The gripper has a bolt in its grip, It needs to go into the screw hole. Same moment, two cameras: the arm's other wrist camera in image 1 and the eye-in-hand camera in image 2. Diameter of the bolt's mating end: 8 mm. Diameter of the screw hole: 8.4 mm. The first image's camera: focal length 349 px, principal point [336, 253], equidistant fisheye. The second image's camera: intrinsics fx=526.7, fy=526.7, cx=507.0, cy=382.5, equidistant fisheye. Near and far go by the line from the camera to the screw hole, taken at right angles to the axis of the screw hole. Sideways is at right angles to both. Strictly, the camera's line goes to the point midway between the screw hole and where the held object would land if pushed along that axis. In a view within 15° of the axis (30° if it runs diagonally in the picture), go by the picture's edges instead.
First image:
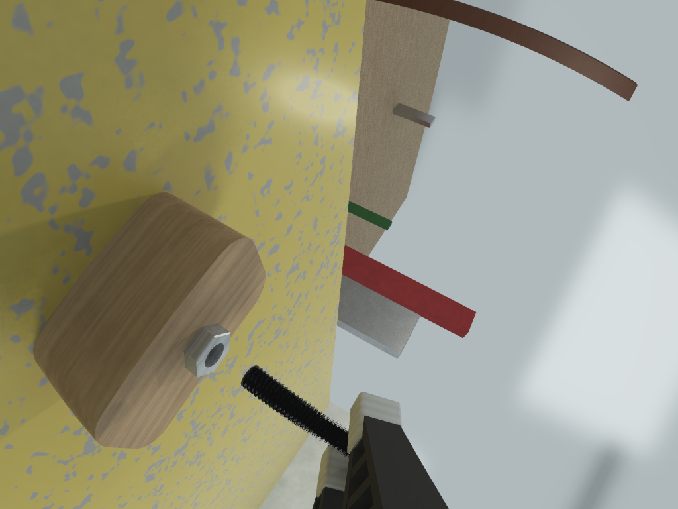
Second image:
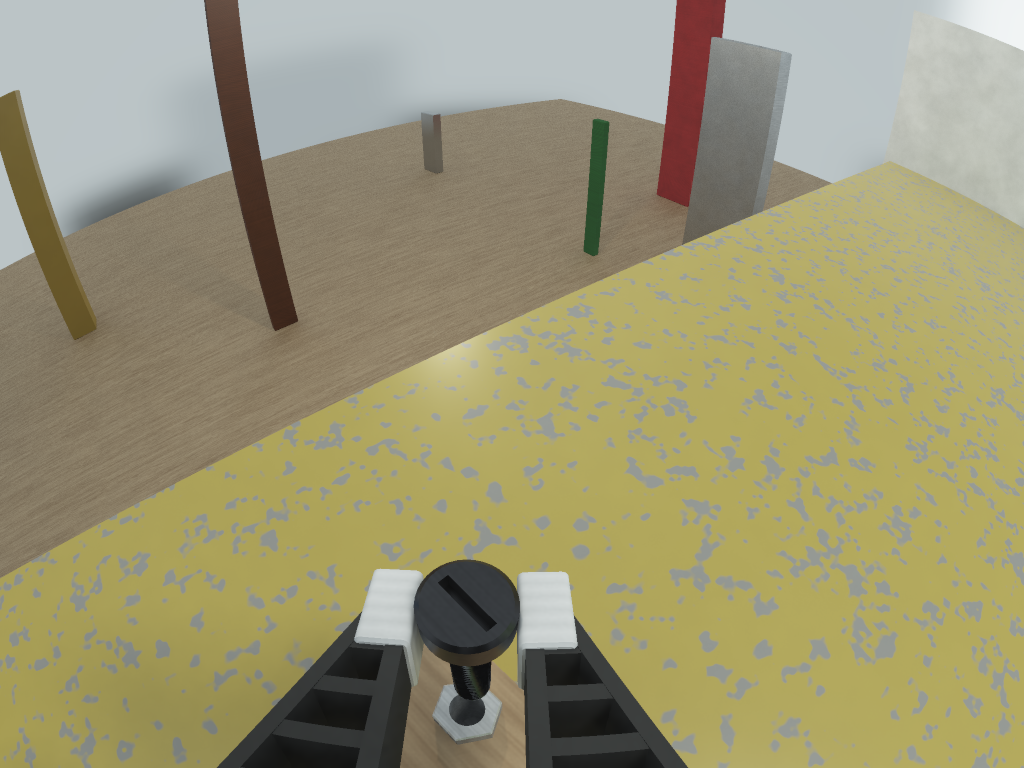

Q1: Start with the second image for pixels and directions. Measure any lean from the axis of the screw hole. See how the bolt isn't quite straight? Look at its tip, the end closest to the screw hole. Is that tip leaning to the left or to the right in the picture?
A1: Left
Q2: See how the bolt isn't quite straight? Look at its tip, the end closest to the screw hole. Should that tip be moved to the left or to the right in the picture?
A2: Right
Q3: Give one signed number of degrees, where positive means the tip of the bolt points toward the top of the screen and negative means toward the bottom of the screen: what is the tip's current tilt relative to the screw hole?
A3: 2
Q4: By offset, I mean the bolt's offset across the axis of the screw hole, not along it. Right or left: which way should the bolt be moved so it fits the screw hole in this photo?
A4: left
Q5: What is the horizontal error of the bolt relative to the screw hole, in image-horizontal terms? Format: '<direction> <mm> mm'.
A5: right 2 mm
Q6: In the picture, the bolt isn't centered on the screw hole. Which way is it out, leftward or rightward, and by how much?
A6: Rightward, 2 mm
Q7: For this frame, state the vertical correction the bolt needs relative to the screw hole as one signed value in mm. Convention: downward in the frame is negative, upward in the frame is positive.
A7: -3 mm
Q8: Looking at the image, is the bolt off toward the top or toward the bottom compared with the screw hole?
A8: It's off toward the top of the image.
